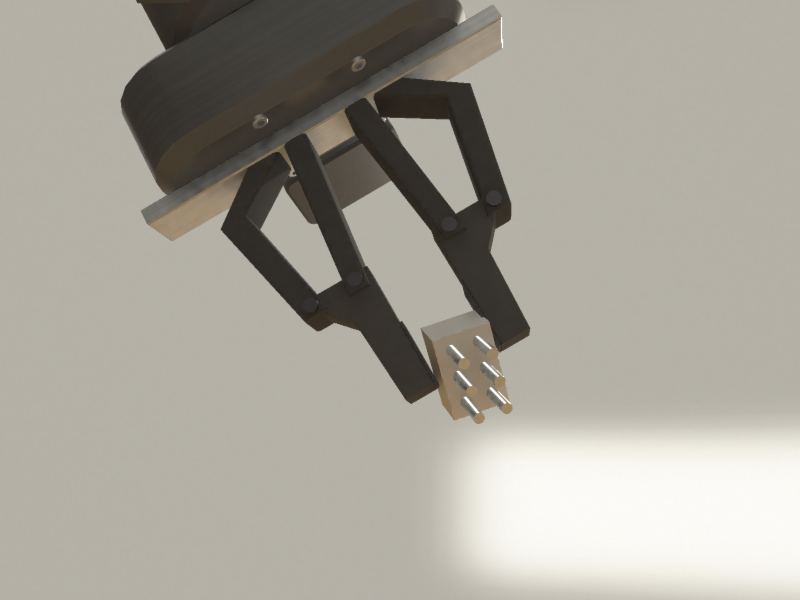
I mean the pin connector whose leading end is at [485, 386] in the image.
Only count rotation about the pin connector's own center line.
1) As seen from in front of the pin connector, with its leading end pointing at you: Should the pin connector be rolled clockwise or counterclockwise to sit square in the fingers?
counterclockwise

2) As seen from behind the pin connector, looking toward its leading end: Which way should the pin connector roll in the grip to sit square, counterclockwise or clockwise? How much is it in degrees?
clockwise, 14 degrees
